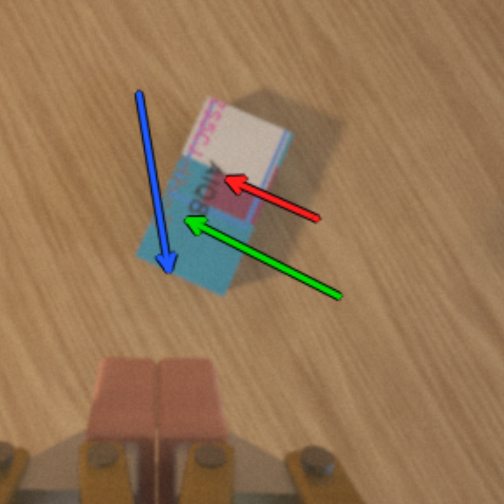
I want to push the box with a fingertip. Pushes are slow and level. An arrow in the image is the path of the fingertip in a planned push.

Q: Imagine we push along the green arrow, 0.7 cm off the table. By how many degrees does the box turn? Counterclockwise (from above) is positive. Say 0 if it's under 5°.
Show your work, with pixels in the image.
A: The push goes from (338, 296) to (188, 220).
In the image, it goes mostly left.
The center of mass is at (212, 197).
The push's line passes below the center of mass.
Pushing left, below the center of mass, turns it clockwise.
Answer: -46
